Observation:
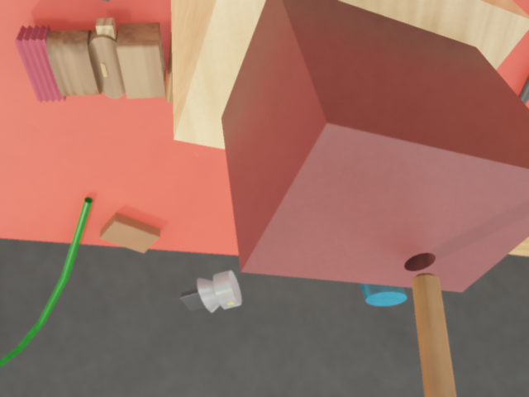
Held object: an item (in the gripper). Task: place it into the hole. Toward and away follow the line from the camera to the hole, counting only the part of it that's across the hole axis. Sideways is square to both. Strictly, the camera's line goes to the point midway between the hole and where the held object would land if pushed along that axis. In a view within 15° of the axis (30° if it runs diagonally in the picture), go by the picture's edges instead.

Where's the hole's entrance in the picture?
(419, 262)
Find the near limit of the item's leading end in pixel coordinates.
(423, 272)
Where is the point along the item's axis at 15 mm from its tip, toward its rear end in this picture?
(435, 360)
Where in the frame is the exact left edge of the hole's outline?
(404, 267)
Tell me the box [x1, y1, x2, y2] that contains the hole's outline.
[404, 252, 435, 271]
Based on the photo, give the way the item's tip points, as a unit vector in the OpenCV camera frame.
[0.06, -0.85, 0.52]
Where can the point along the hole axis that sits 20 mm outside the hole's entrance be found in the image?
(465, 366)
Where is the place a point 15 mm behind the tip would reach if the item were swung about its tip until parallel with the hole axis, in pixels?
(459, 354)
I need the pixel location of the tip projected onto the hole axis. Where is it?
(425, 275)
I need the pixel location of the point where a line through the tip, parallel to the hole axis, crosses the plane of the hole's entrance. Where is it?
(419, 262)
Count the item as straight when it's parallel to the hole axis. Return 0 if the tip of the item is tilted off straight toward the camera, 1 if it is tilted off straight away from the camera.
0
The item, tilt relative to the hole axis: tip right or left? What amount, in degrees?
right, 15 deg
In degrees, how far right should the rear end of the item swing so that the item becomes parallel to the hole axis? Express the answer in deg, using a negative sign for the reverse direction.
15
